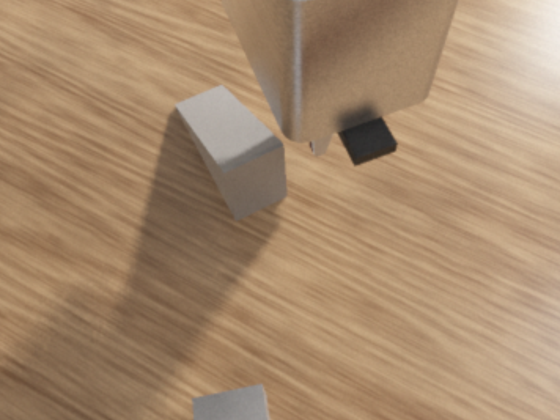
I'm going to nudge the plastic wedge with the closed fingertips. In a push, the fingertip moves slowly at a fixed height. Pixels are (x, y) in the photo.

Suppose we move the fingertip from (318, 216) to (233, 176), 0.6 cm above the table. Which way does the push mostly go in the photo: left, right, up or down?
left

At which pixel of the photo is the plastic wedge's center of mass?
(234, 149)

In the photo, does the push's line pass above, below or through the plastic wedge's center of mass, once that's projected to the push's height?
Below it

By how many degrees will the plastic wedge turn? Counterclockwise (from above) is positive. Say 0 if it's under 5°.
-12
